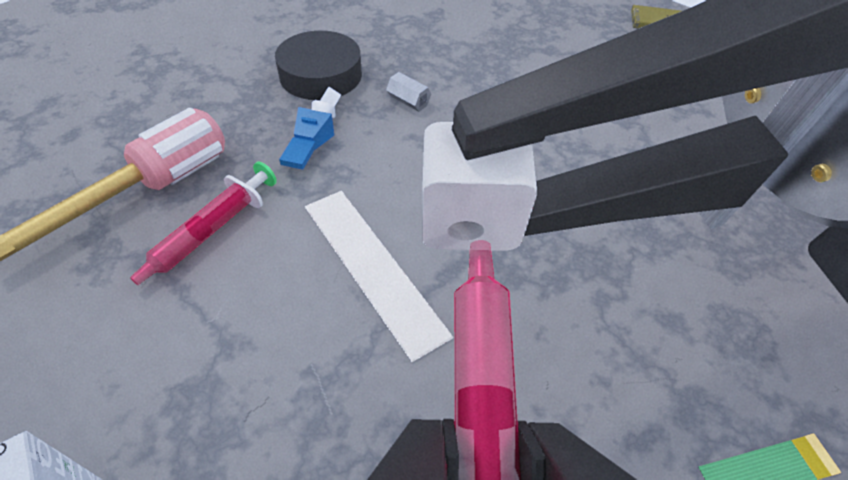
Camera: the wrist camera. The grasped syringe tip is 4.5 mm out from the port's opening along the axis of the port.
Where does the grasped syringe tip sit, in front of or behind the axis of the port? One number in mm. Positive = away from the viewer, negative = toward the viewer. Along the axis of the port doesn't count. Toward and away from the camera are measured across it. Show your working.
Tip at (480, 245), port at (465, 231)
Gap along the axis ≈ 4.5 mm
Pushed straight in, it lands at (479, 227)
Its miss has a component of 2.7 px toward the viewer
Scale that way ≈ 2.31 px/mm
Offset = 2.7 / 2.31 = 1.2 mm
Answer: -1.2

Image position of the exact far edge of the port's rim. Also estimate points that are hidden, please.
(466, 240)

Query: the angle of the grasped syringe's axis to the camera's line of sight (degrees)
60

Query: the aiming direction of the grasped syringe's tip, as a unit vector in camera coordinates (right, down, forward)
[0.03, -0.86, 0.51]

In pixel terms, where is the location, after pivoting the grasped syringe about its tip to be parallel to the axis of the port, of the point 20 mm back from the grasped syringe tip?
(482, 330)
